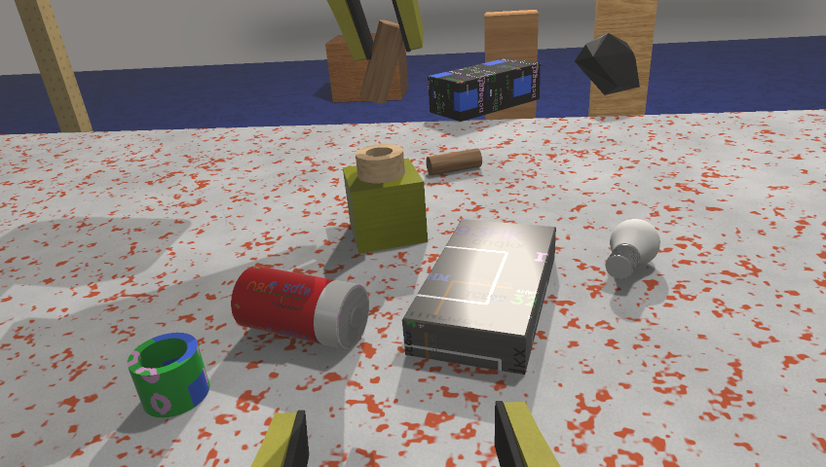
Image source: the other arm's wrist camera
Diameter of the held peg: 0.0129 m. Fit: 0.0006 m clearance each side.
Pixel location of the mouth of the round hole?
(379, 151)
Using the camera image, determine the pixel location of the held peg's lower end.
(373, 98)
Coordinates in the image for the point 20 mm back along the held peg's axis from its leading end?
(384, 57)
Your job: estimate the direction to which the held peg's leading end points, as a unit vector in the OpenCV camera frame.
[-0.29, 0.85, 0.44]
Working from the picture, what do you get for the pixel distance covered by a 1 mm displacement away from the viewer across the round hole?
0.6
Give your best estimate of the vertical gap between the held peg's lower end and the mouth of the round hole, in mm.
28.6
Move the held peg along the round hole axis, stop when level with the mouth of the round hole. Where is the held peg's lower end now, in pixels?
(378, 154)
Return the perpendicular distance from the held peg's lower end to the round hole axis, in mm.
3.8
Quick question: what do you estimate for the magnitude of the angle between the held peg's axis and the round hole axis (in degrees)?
21
